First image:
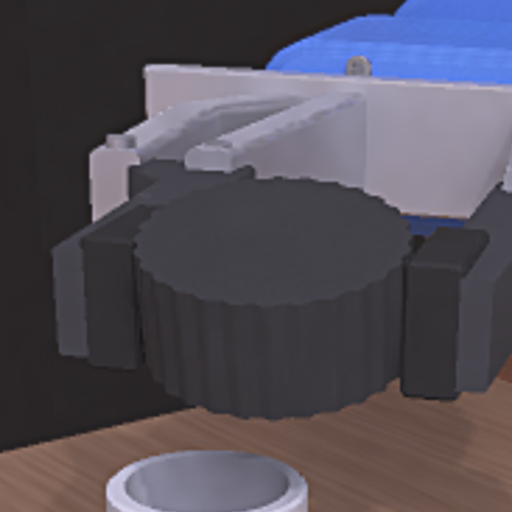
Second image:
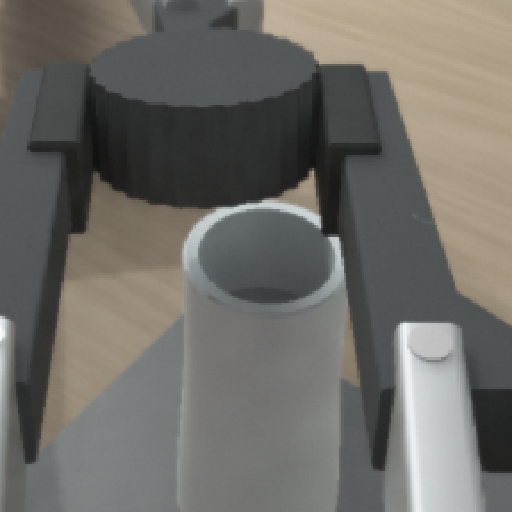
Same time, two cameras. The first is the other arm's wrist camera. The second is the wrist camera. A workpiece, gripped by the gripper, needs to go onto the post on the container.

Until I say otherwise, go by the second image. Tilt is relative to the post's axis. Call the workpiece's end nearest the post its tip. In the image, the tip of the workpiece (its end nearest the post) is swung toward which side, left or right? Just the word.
right
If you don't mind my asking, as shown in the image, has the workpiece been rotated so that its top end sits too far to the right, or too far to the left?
Its top end sits 1.8° too far to the left.
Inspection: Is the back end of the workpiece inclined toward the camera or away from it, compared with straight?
The back end is inclined 13.9° away from the camera.
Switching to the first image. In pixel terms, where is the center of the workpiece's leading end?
(279, 347)
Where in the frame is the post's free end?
(207, 483)
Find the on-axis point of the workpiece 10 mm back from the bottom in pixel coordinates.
(275, 273)
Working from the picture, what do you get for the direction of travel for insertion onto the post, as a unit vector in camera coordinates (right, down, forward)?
[-0.03, 0.90, 0.43]
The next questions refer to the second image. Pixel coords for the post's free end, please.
(266, 253)
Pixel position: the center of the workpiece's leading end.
(204, 158)
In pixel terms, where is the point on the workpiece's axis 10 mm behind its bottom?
(203, 94)
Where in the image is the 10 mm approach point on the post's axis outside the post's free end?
(268, 204)
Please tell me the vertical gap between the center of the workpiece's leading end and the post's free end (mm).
18.9 mm
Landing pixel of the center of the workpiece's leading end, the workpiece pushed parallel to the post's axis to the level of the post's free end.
(204, 253)
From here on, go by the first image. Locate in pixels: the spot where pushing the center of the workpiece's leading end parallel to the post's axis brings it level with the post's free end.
(279, 491)
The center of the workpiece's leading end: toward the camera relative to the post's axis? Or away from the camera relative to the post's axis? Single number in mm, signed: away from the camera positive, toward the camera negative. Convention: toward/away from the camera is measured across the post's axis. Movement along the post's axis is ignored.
-2.6
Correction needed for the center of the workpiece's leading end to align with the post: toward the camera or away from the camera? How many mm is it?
Away, 2.6 mm
